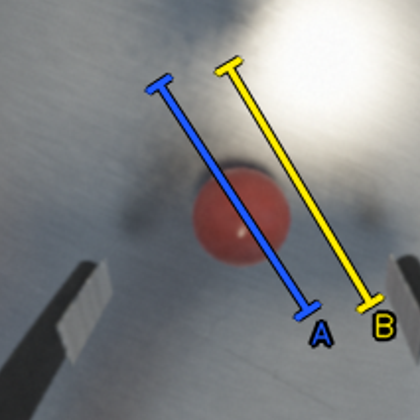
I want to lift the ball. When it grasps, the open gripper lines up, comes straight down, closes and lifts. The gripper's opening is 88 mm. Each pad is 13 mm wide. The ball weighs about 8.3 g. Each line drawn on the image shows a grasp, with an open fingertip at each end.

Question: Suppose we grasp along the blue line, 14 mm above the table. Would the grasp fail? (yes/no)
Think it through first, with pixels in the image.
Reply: Open fingertips: (159, 84) and (307, 310)
Way in: clear.
The fingers overlap it by 16 mm from their tips.
Width at the pads: 29 mm
Once gripped, the pads press on it head-on.
Weight: about 8.3 g
Center of mass: (241, 217), 1 mm horizontally from the middle of where it's gripped
The pads can hold that.
Answer: no
